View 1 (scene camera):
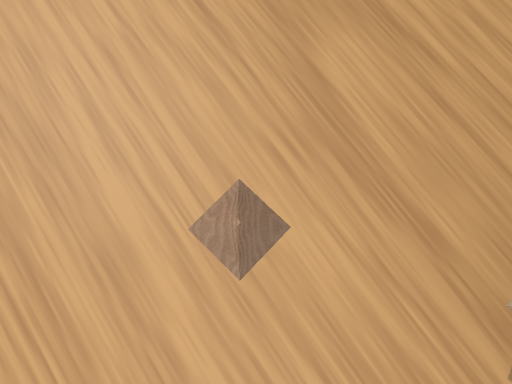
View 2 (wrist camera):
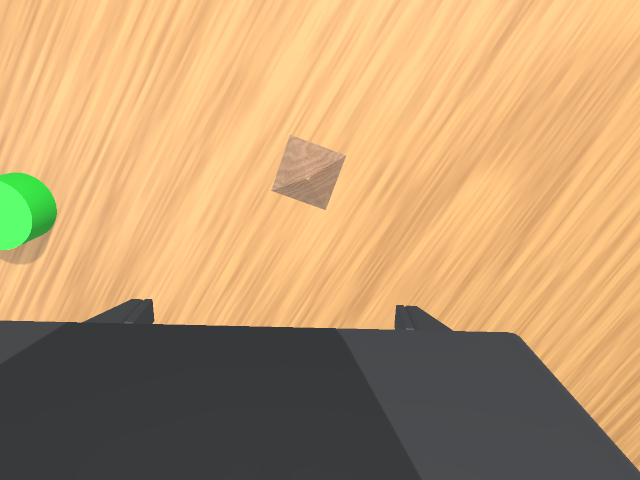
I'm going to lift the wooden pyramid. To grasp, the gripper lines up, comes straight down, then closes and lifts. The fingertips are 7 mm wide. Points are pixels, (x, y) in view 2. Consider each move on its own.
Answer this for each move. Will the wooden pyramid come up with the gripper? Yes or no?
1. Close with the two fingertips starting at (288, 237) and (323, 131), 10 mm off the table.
No
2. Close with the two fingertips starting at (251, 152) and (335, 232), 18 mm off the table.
No
